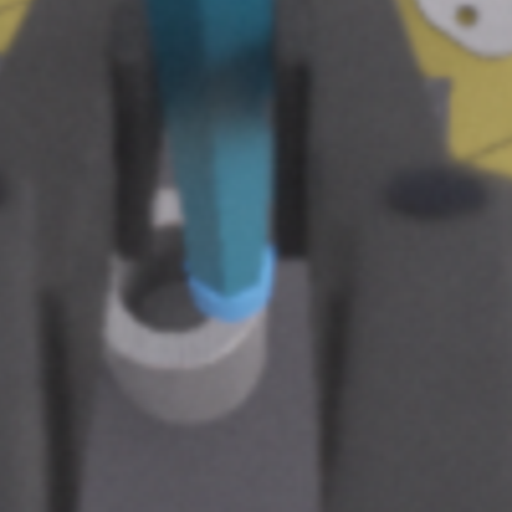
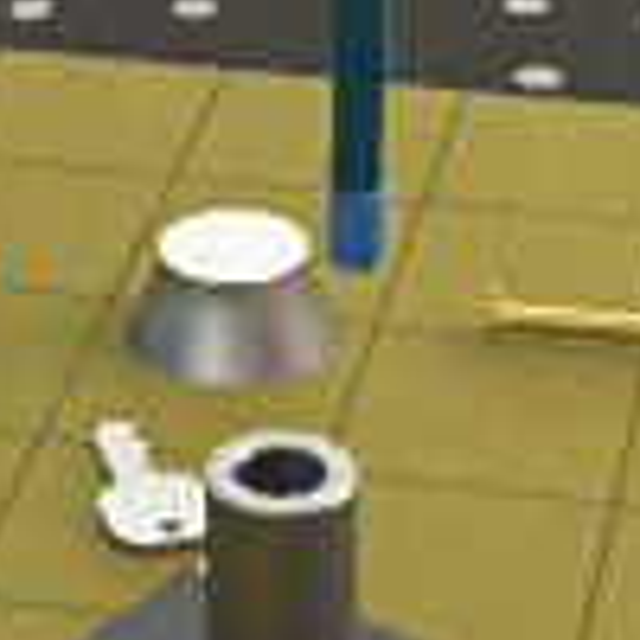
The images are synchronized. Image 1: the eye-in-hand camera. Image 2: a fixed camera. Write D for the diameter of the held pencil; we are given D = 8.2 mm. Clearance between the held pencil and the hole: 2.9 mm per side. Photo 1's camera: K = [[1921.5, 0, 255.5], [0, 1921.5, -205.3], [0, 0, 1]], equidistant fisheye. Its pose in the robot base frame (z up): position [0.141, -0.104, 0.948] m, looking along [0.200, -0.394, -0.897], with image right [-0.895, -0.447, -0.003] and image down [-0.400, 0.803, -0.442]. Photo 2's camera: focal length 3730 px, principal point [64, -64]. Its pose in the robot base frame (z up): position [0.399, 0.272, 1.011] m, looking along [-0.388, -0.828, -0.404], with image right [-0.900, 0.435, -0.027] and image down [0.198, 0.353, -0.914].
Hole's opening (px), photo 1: [171, 277]
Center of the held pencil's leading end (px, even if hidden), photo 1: [230, 285]
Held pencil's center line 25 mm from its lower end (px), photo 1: [227, 234]
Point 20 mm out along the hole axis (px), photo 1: [163, 241]
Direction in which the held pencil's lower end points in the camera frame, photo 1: [0.00, 0.43, 0.90]
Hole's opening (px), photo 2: [280, 470]
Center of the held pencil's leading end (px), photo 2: [355, 262]
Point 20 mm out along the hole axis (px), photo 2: [280, 353]
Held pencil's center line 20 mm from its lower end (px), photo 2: [358, 138]
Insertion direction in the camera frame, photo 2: [0.03, 0.91, 0.40]
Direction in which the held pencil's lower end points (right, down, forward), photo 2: [0.01, 0.91, 0.41]
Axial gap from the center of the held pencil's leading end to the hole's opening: 34 mm
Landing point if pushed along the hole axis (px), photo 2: [354, 464]
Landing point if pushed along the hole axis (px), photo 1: [234, 340]
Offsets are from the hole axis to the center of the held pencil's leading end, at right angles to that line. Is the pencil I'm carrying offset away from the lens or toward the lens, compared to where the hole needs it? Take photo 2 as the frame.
It's offset away from the lens.
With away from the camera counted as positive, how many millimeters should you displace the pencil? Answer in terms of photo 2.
-2 mm
